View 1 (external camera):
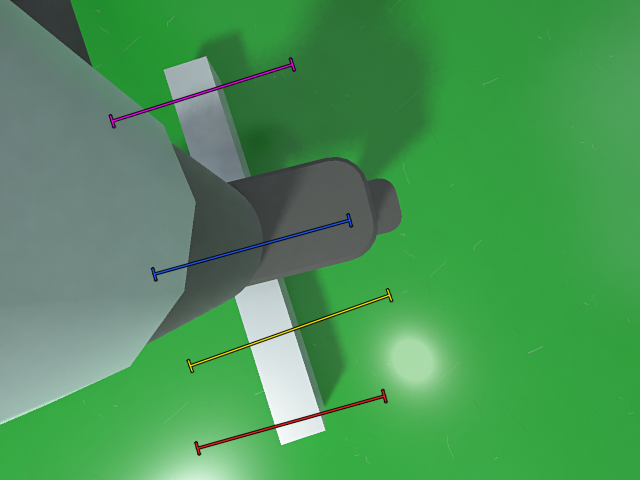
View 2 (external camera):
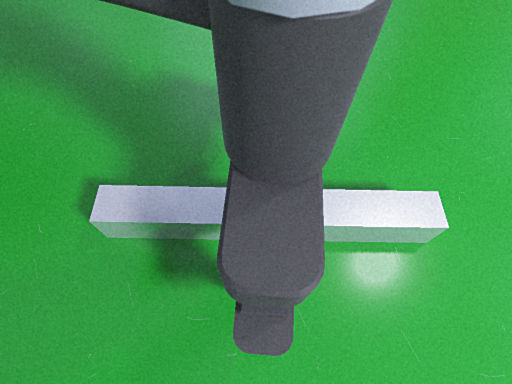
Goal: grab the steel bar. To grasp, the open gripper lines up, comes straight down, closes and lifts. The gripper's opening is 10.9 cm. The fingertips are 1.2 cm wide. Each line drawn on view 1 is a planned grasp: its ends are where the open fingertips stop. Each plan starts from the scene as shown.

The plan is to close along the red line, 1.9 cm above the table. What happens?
It swings in the fingers, since they grip too far from its center of mass.

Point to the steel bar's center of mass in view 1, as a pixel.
(248, 247)

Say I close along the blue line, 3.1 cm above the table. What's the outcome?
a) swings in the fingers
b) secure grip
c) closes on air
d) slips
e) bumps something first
c
